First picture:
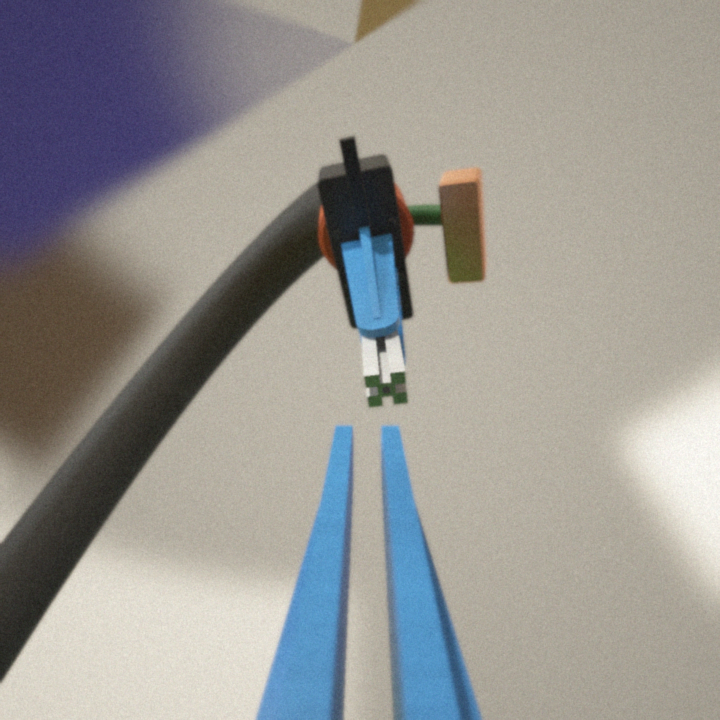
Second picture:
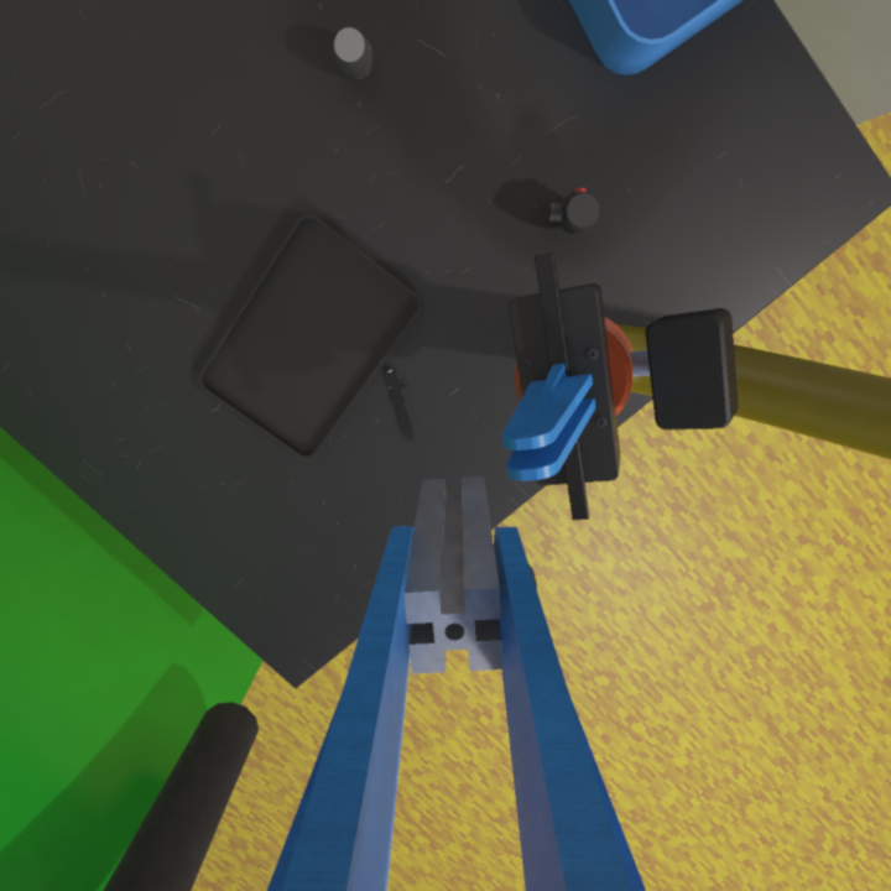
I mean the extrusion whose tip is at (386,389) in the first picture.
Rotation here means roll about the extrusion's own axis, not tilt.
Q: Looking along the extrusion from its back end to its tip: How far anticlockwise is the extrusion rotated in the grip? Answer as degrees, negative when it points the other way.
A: +4
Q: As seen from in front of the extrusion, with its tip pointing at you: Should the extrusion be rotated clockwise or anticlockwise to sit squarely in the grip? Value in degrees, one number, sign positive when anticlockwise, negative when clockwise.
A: +4
